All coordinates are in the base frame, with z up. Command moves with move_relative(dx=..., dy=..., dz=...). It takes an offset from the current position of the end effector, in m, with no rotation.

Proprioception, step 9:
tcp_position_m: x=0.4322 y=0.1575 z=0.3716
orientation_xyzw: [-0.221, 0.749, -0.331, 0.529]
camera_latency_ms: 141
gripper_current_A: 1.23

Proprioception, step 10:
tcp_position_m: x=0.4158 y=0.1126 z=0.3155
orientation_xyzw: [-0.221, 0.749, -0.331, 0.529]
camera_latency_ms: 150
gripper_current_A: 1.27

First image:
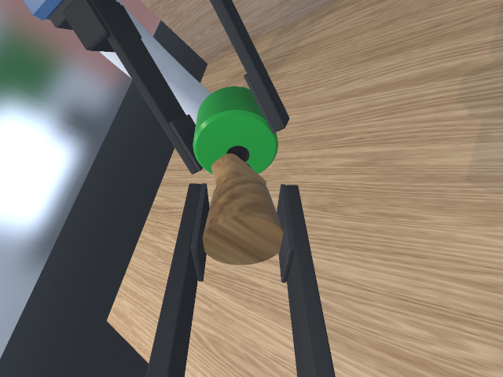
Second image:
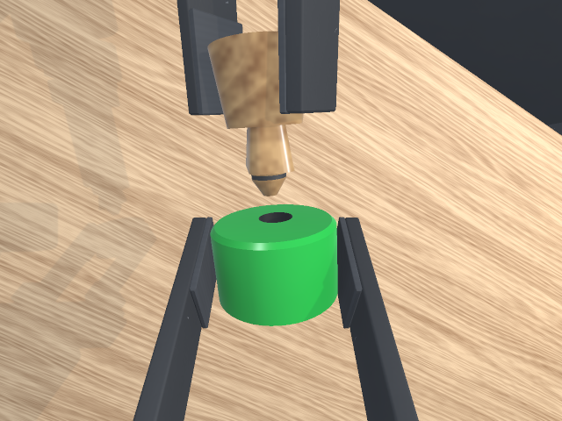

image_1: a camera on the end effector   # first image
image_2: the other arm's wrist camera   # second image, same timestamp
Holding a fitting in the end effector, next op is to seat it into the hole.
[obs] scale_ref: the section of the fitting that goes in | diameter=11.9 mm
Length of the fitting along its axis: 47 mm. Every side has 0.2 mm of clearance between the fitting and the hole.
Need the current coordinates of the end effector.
x=0.4158 y=0.1126 z=0.3155

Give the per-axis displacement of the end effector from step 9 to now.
x=-0.0164 y=-0.0449 z=-0.0561

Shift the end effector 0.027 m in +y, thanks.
move_relative(dx=0.0000, dy=0.0270, dz=0.0000)
